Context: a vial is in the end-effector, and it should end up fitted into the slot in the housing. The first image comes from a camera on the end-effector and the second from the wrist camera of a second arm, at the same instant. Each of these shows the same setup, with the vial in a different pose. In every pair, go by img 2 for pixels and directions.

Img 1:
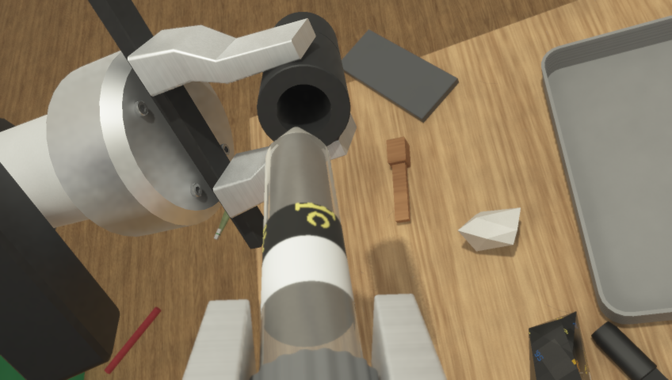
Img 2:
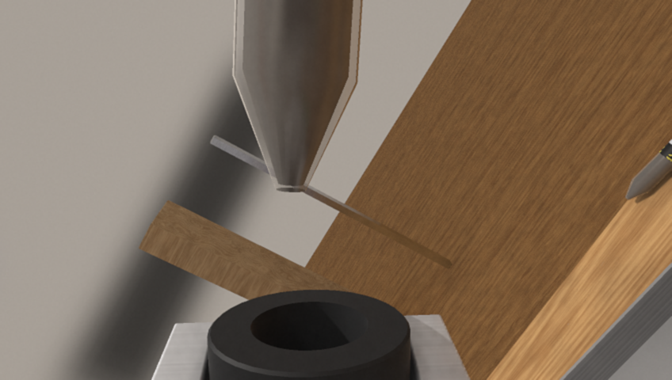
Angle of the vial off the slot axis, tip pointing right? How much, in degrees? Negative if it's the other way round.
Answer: -4.0
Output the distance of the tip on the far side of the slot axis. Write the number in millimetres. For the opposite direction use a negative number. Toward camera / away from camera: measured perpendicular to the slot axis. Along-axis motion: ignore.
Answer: -1
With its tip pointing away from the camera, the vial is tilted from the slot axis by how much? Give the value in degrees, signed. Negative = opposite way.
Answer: -0.6
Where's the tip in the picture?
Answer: (290,189)
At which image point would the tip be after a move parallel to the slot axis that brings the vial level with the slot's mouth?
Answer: (294,328)

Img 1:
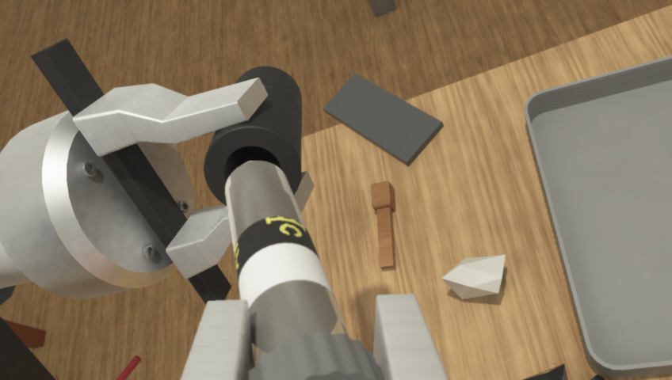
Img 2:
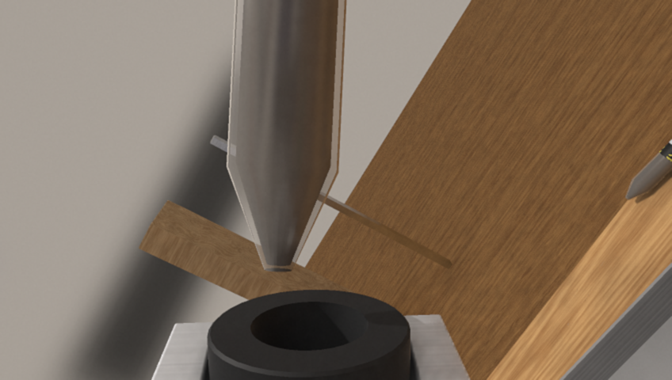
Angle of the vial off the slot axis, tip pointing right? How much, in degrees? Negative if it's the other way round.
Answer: -4.2
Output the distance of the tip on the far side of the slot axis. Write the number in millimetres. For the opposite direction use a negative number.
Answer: 2
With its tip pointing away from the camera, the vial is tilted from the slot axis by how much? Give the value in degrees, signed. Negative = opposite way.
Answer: -10.3
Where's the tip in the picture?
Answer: (278,269)
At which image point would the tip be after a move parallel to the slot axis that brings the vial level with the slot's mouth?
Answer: (279,317)

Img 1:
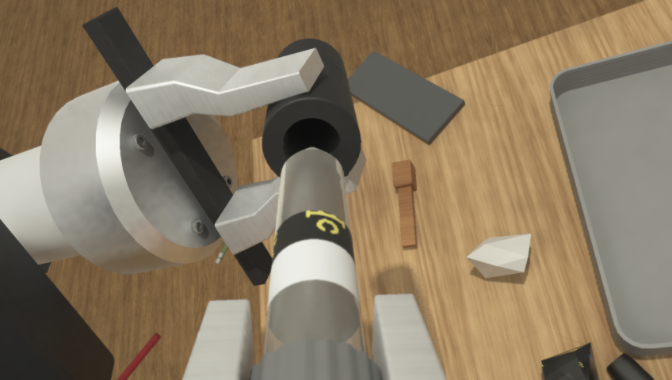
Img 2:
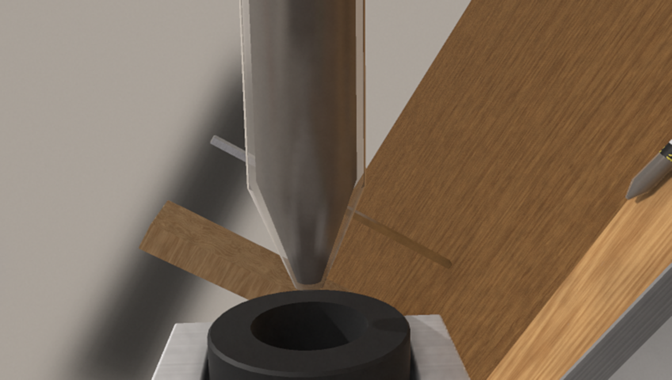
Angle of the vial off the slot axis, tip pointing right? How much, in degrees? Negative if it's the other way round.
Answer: 0.1
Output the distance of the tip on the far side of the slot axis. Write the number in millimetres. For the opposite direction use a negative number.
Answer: 0
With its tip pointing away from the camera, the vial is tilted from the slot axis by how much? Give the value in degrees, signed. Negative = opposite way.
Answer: 0.4
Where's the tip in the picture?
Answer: (309,285)
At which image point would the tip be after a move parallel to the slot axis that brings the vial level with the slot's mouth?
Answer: (310,323)

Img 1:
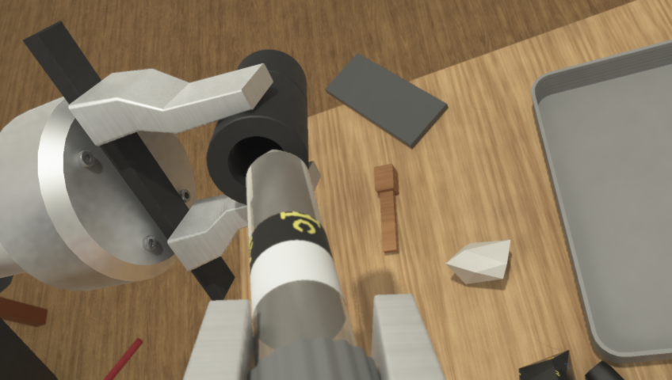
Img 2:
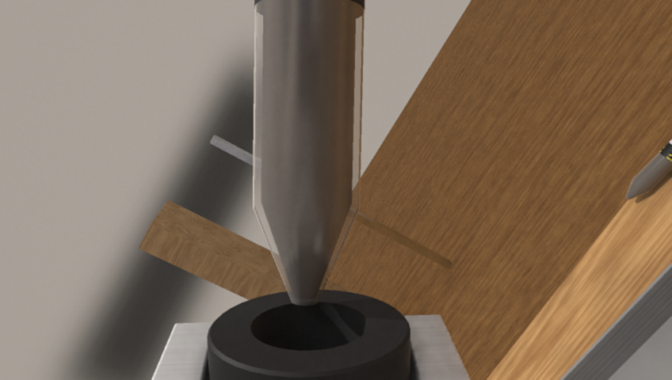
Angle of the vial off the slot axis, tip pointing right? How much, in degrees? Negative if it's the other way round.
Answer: -2.2
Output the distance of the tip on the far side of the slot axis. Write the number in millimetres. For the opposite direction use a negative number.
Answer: 5
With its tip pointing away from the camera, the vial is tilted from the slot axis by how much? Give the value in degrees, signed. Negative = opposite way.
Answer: -6.1
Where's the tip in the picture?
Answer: (304,301)
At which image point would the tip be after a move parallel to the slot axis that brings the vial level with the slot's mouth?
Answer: (305,309)
